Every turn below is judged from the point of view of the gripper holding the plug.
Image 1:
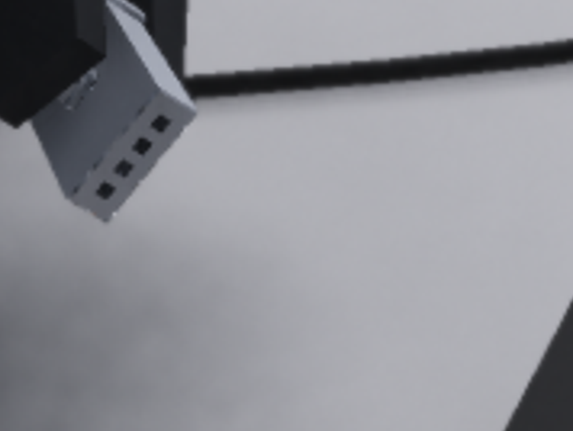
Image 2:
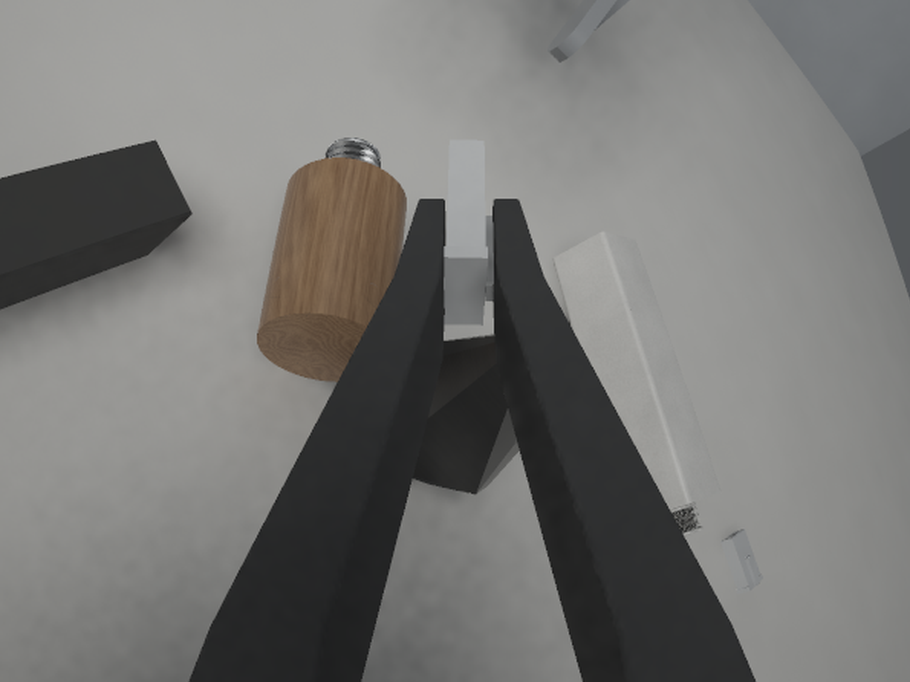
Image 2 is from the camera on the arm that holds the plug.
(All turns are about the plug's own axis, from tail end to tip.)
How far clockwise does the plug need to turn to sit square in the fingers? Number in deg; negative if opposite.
-1.7

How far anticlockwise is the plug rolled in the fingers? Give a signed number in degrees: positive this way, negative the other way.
-1.7
